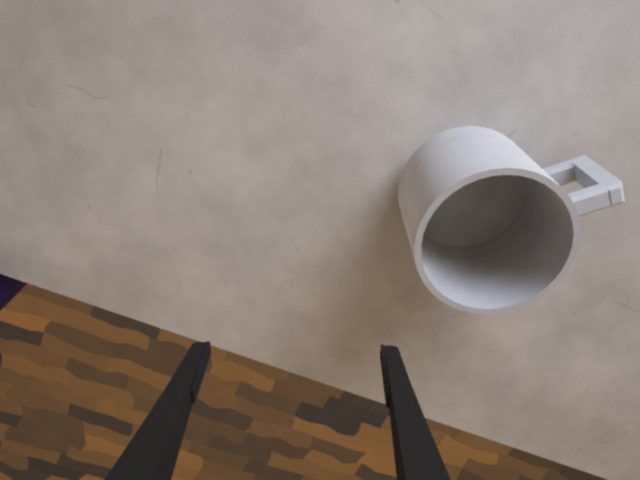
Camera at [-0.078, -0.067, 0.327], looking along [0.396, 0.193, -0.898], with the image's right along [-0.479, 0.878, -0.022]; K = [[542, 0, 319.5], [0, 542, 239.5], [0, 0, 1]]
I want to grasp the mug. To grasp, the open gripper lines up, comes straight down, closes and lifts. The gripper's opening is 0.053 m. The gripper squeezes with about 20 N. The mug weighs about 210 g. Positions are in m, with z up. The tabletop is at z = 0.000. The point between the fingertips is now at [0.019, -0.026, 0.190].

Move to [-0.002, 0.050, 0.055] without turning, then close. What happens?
It's held firmly, and lifts cleanly.

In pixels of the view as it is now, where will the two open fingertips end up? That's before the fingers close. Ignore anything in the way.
[403, 224] and [500, 225]

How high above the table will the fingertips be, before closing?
0.055 m

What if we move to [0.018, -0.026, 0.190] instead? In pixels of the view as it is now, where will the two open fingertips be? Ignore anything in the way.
[211, 345] and [381, 348]

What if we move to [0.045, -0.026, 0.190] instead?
[180, 401] and [339, 404]

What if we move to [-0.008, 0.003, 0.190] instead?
[333, 322] and [508, 325]

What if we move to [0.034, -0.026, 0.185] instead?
[195, 370] and [355, 373]
